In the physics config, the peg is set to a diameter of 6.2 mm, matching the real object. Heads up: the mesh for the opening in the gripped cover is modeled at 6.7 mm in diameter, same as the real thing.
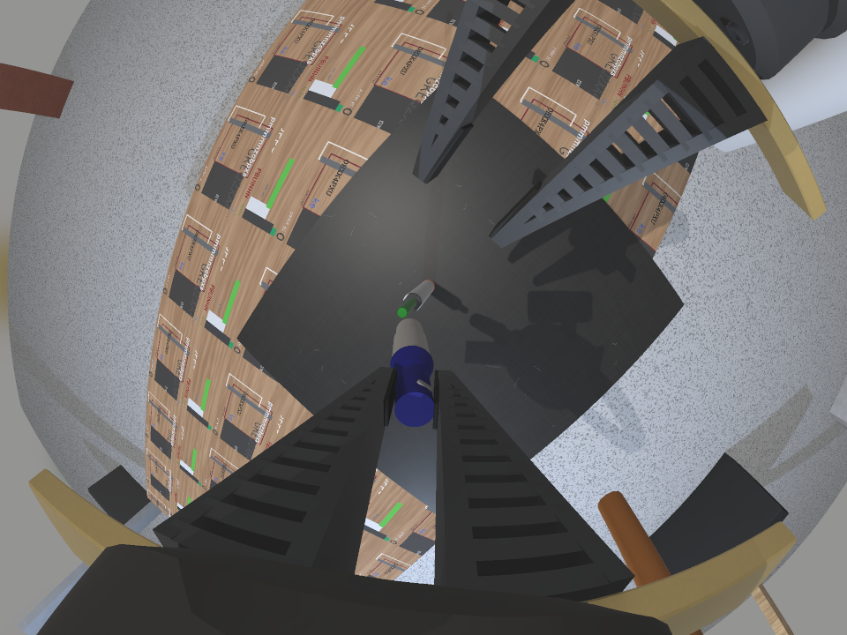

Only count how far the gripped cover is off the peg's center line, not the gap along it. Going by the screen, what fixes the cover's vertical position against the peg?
Bring it higher
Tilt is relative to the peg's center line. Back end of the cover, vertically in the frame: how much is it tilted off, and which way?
2°, down
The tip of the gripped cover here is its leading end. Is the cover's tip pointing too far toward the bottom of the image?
No
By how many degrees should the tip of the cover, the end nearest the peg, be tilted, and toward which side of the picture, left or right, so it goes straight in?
10° to the right
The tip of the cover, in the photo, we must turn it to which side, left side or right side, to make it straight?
right
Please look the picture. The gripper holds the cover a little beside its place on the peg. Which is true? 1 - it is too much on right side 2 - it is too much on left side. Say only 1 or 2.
1
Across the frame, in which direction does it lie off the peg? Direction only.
right
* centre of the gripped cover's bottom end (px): [409, 331]
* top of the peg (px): [402, 312]
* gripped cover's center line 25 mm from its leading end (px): [410, 346]
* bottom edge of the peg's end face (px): [402, 318]
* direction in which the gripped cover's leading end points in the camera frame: [-0.06, -0.23, 0.97]
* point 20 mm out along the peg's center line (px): [394, 319]
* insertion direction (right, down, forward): [0.12, -0.20, 0.97]
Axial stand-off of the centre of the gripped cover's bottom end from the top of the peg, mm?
Hard to tell from nearly end-on: about 0 to 19 mm. A look from the side would help.
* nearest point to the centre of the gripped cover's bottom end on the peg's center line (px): [396, 318]
